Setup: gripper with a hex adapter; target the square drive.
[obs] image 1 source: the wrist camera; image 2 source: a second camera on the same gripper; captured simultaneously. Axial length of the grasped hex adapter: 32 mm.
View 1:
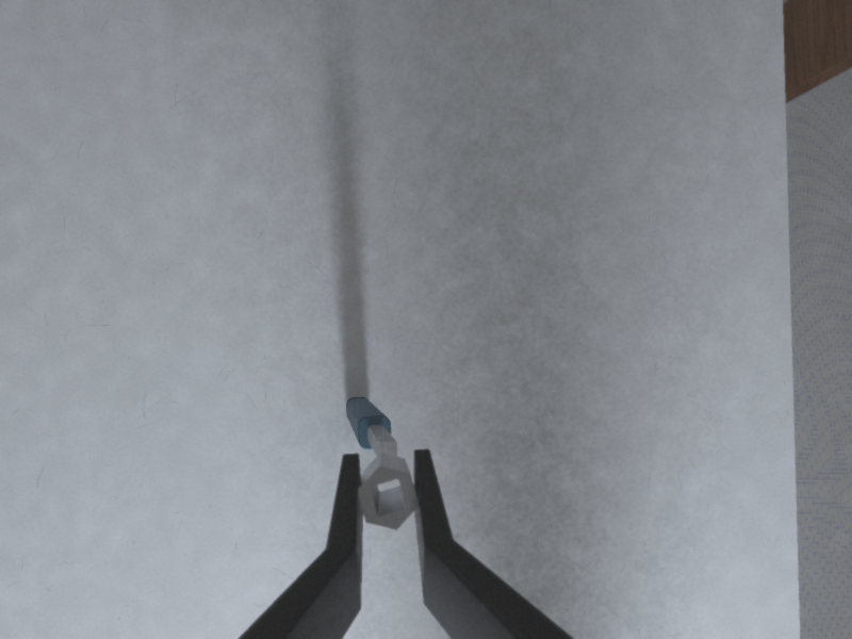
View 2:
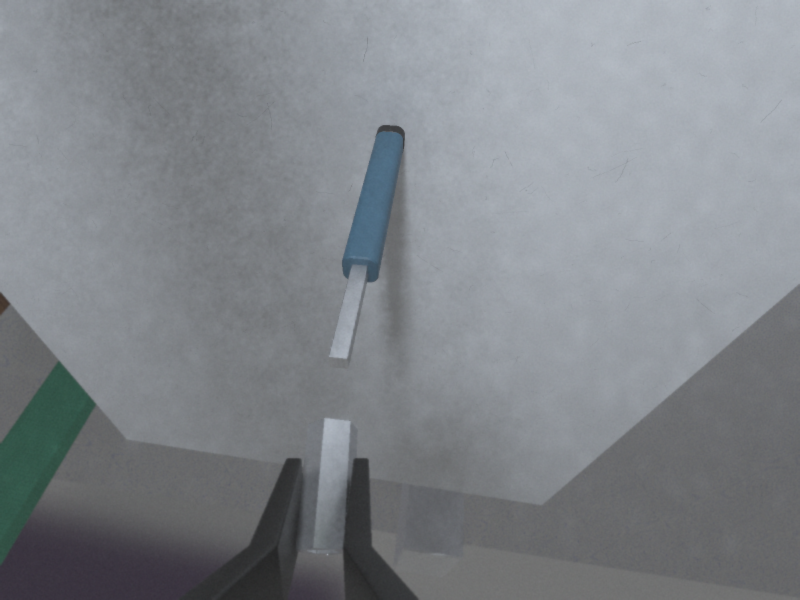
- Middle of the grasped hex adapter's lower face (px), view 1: (387, 477)
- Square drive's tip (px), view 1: (388, 451)
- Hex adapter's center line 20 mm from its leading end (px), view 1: (387, 488)
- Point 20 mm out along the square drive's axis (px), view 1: (396, 463)
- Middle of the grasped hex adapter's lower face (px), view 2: (333, 425)
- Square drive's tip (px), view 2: (338, 362)
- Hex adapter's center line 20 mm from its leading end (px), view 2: (327, 499)
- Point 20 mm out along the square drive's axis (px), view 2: (325, 419)
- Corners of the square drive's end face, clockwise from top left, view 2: (328, 356), (347, 358), (348, 369), (330, 367)
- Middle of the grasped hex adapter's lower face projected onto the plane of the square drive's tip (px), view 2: (348, 359)
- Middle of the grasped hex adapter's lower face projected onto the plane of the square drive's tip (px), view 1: (378, 460)
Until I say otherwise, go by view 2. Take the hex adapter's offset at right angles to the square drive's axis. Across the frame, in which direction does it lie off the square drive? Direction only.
right
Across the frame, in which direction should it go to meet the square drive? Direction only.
left
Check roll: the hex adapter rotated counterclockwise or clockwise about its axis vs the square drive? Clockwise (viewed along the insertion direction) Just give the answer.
Counterclockwise
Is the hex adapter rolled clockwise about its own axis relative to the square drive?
No
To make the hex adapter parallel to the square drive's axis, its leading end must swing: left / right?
Right
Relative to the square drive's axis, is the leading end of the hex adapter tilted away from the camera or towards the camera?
Towards
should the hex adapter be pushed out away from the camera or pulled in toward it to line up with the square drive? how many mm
pushed out away from the camera, 3.6 mm
